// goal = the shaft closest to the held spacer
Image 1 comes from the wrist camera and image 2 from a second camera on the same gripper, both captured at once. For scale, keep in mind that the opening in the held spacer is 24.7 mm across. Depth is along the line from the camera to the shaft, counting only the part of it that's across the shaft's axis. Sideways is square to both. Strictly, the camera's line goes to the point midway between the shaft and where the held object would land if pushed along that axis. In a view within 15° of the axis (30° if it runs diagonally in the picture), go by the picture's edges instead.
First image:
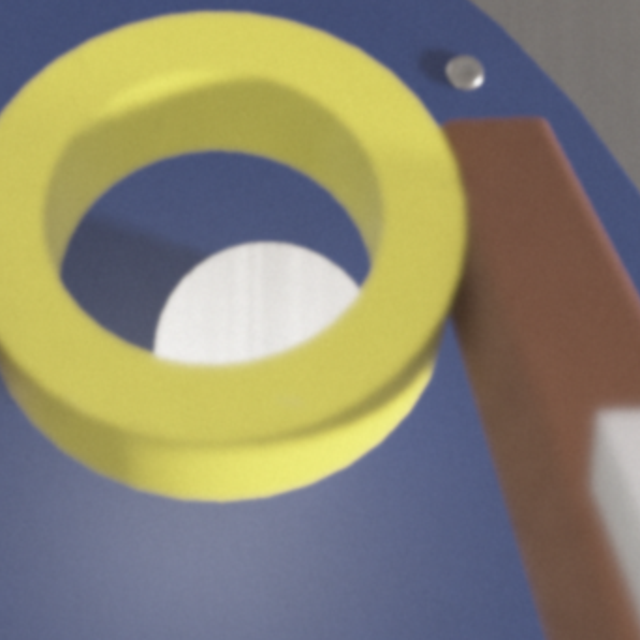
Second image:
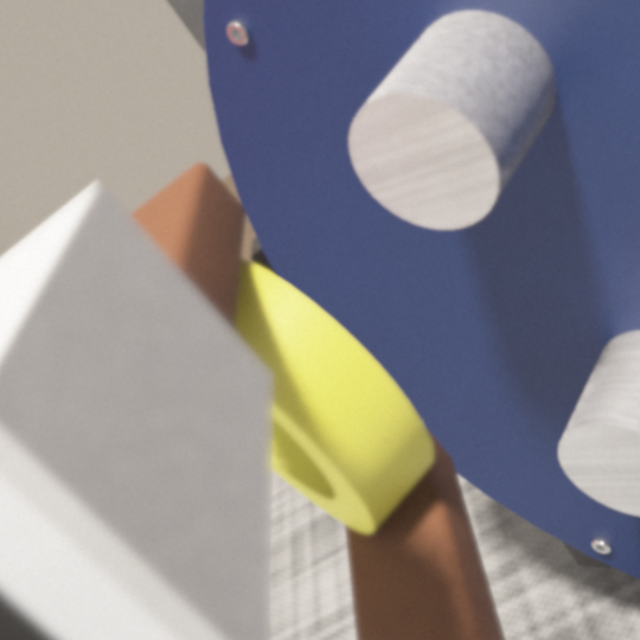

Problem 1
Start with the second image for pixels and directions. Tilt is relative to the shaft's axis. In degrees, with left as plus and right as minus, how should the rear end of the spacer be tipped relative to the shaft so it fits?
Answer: -8°
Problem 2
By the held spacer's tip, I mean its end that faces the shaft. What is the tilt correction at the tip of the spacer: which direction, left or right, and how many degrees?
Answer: Left, 8°
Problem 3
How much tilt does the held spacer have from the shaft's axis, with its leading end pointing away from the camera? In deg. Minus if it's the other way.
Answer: -18
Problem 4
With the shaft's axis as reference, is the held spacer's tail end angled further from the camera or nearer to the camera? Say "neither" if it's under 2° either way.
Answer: further
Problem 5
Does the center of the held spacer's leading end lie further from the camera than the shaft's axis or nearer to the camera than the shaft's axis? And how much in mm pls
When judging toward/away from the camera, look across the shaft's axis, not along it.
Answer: further, 4.2 mm
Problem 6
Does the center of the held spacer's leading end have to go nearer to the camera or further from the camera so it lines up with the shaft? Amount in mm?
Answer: nearer, 4.2 mm
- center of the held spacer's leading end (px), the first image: x=215, y=281
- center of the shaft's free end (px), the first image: x=268, y=353
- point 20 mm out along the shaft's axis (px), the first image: x=277, y=327
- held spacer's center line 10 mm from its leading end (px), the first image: x=213, y=214
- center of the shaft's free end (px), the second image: x=421, y=164
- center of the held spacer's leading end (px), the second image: x=318, y=362
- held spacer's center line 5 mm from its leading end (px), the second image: x=290, y=392
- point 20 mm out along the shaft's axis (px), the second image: x=353, y=257
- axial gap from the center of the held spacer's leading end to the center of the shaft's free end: 33.0 mm
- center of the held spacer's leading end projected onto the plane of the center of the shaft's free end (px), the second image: x=432, y=199
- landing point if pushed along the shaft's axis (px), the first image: x=212, y=334
